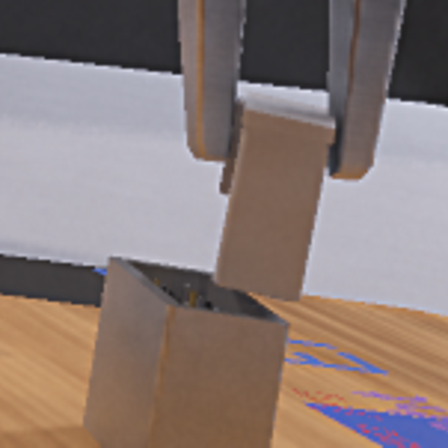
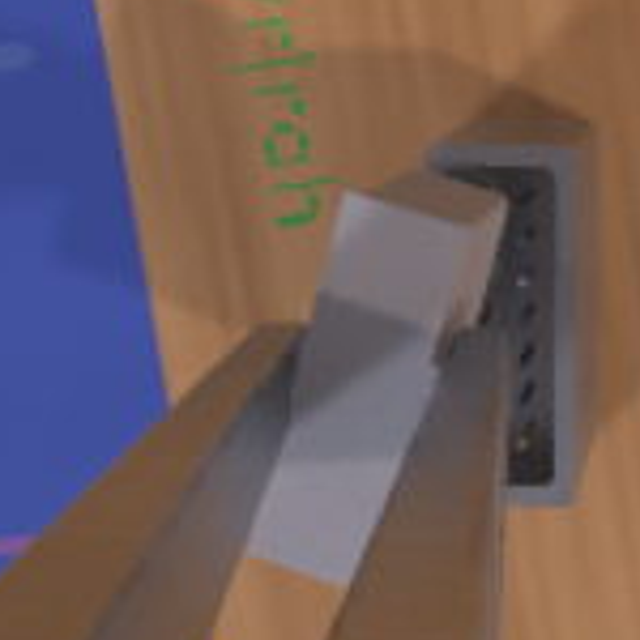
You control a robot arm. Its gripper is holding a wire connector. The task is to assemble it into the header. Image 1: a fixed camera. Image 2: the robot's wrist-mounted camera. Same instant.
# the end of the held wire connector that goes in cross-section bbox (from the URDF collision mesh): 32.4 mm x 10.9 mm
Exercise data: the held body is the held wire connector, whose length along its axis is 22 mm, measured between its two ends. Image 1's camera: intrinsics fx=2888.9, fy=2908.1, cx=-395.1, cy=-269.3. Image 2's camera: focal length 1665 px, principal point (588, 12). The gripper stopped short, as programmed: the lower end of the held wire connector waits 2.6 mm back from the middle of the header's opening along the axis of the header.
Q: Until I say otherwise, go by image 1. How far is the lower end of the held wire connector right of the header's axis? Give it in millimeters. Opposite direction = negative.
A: 8

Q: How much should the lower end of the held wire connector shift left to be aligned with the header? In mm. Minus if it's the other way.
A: 8

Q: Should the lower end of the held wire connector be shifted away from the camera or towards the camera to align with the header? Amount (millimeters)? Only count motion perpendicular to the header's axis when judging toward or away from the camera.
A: 2 mm towards

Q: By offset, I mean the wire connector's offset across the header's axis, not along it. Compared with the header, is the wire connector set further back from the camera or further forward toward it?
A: Further back

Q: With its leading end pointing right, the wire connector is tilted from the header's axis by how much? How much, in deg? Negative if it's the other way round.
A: -2

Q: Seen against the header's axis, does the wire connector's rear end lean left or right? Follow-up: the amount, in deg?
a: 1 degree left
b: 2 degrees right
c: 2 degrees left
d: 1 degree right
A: b

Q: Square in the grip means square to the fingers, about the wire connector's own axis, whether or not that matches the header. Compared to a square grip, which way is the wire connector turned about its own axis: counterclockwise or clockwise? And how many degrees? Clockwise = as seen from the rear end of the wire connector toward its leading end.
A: 15 degrees clockwise

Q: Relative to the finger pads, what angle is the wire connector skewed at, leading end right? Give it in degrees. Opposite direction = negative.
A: -3

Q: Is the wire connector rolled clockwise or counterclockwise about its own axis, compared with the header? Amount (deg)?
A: 15 degrees clockwise
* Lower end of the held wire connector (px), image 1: (257, 278)
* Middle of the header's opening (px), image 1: (195, 288)
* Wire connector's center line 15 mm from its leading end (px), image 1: (279, 164)
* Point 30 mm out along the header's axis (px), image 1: (231, 60)
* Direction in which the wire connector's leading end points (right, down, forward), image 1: [-0.20, 0.98, -0.01]
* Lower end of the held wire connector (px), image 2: (417, 333)
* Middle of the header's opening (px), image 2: (499, 326)
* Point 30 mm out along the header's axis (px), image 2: (442, 411)
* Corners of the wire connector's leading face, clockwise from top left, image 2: (409, 165), (511, 196), (426, 500), (326, 467)
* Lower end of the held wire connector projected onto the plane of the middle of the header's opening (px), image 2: (423, 327)
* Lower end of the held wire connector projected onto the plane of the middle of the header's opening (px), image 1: (254, 297)
